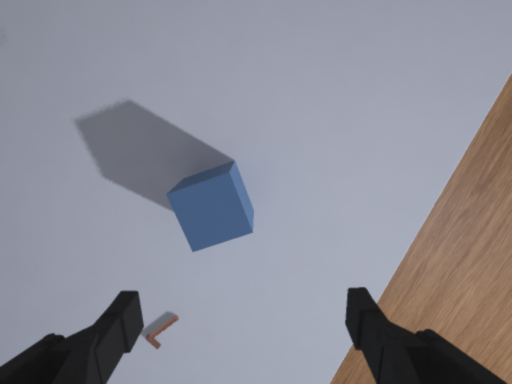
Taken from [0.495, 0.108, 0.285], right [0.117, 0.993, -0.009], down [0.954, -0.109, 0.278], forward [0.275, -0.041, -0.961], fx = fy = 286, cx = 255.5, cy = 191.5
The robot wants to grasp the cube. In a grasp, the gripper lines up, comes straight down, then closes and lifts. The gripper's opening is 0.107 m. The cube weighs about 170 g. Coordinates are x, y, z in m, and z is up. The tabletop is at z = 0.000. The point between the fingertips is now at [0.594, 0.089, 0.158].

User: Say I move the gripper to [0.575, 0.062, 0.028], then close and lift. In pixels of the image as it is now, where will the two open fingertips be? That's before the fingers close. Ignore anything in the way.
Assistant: [163, 202] and [276, 200]

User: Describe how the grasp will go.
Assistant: It's held firmly, and lifts cleanly.

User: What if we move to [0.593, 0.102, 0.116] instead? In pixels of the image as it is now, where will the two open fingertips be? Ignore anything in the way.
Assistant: [185, 264] and [346, 261]

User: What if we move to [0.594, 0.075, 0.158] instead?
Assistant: [116, 311] and [319, 308]

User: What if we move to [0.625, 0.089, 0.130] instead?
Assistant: [169, 320] and [334, 318]
